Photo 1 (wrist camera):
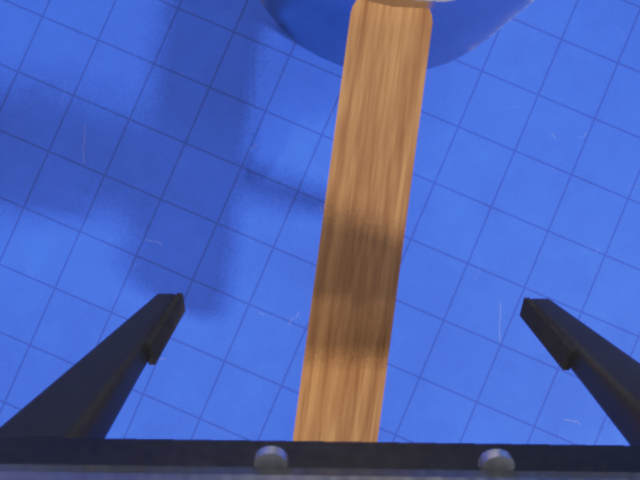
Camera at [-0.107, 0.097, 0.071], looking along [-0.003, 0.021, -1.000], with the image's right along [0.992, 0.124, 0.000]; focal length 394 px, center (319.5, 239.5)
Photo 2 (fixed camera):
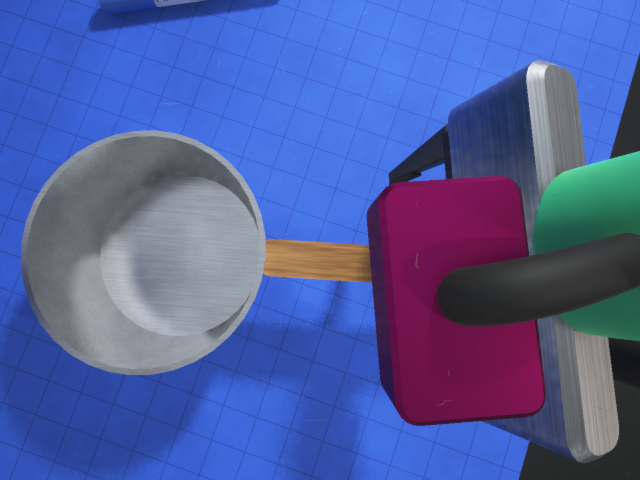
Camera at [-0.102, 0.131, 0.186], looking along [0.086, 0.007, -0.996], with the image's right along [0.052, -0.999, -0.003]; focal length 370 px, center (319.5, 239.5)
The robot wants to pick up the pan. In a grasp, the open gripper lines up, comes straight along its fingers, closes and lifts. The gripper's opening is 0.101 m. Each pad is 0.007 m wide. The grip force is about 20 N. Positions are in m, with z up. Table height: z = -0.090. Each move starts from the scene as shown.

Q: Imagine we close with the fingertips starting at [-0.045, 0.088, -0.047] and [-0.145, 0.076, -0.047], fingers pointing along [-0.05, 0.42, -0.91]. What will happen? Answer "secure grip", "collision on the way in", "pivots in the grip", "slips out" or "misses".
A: pivots in the grip

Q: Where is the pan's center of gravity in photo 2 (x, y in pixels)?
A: [181, 253]

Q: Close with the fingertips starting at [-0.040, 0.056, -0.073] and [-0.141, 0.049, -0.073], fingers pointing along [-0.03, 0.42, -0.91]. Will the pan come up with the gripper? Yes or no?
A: No
